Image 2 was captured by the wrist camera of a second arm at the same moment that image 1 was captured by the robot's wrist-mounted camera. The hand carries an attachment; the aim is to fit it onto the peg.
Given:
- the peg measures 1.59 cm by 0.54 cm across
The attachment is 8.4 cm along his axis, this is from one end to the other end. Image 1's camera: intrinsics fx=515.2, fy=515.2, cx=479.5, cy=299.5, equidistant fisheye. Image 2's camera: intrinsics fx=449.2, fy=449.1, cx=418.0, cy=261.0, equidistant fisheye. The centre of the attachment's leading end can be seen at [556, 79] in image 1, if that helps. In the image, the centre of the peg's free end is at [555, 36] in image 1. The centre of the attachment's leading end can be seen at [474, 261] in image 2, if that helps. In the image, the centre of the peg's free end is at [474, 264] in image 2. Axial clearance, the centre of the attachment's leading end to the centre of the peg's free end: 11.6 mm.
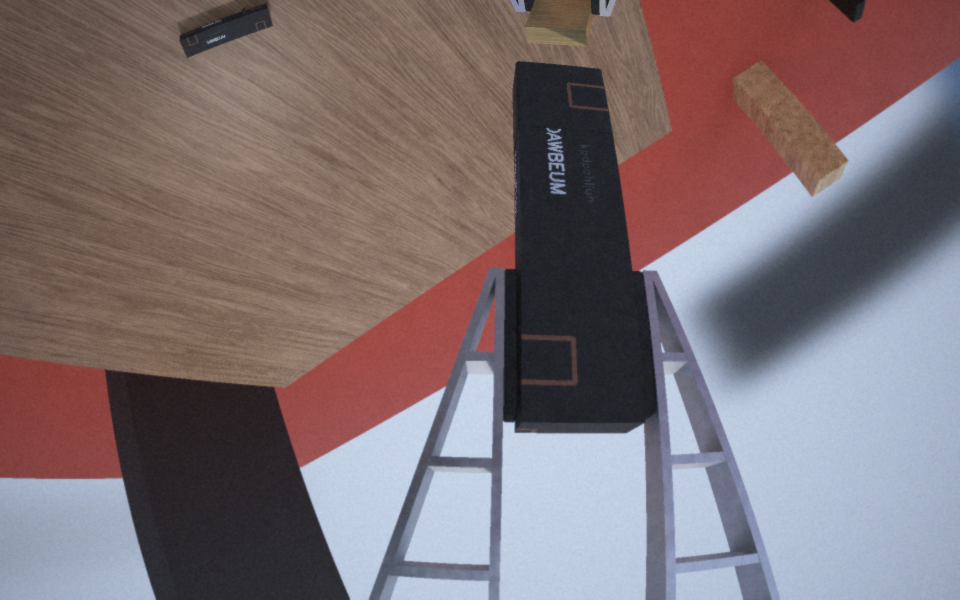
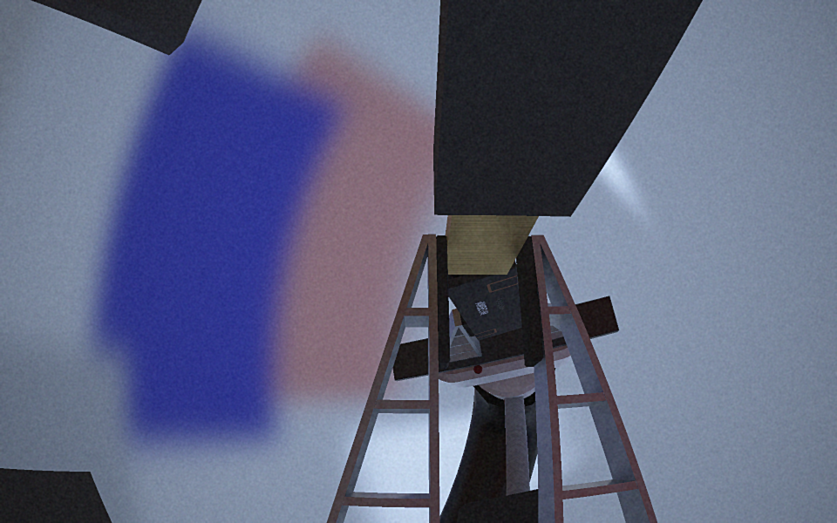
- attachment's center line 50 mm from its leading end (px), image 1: [570, 251]
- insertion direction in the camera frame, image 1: [0.26, -0.89, 0.36]
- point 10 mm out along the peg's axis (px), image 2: [470, 277]
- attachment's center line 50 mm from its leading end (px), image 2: [490, 305]
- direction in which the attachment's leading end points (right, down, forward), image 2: [-0.24, -0.33, -0.91]
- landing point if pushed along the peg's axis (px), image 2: [480, 244]
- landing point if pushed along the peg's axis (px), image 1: [563, 52]
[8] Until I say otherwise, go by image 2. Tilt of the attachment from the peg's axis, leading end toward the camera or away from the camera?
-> toward
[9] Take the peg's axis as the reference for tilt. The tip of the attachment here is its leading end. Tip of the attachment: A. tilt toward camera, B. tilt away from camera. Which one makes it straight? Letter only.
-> B
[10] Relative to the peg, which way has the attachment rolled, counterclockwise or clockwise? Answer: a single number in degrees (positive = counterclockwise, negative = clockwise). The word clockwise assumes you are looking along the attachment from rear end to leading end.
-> -13
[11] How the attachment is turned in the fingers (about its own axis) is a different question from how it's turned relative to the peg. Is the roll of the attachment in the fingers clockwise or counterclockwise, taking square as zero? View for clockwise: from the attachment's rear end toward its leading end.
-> clockwise
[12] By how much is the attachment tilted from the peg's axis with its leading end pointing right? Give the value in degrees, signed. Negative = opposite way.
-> -13
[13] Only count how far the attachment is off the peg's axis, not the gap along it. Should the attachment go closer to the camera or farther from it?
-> Closer
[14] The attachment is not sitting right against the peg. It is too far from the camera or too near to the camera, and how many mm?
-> Too far from the camera, by 6 mm.
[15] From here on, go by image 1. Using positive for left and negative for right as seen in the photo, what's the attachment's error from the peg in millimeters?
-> -3 mm
